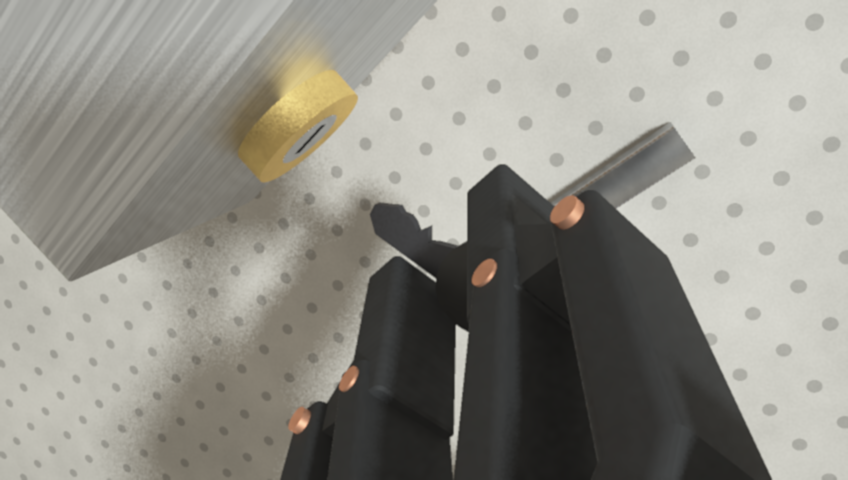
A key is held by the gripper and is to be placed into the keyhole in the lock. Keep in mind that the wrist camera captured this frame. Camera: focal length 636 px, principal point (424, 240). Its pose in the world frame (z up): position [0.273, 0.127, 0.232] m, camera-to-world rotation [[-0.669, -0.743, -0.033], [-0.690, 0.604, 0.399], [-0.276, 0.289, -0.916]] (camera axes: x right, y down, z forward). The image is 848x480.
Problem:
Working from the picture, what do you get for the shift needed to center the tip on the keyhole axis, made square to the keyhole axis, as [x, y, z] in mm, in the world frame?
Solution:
[0.0, 0.6, -0.3]

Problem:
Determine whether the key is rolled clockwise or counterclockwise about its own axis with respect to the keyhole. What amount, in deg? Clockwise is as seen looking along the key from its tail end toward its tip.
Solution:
4 degrees counterclockwise

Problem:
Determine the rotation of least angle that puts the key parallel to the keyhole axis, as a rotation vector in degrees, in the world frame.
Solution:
[0, -8, -17]

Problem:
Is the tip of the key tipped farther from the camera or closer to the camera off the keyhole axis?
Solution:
Farther

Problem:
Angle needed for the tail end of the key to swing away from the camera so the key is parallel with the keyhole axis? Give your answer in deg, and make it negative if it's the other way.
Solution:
14

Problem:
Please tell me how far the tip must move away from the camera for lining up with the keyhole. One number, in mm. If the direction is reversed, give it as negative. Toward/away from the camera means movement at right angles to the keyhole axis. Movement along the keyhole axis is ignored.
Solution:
0.5

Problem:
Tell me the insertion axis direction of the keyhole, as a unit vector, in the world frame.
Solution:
[1.00, 0.00, 0.00]

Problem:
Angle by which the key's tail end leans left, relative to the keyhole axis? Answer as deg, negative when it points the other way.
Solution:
-11

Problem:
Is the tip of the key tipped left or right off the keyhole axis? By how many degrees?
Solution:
11 degrees left

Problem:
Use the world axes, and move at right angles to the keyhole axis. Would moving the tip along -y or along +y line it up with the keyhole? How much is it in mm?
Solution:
0.6 mm +y
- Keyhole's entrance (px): (310, 139)
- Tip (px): (374, 208)
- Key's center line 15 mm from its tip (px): (432, 250)
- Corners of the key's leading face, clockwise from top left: (374, 204), (379, 202), (374, 212), (369, 214)
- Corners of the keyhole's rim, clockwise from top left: (320, 125), (326, 123), (299, 152), (293, 154)
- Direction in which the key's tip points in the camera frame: [-0.79, -0.57, 0.21]
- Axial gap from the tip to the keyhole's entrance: 19.3 mm
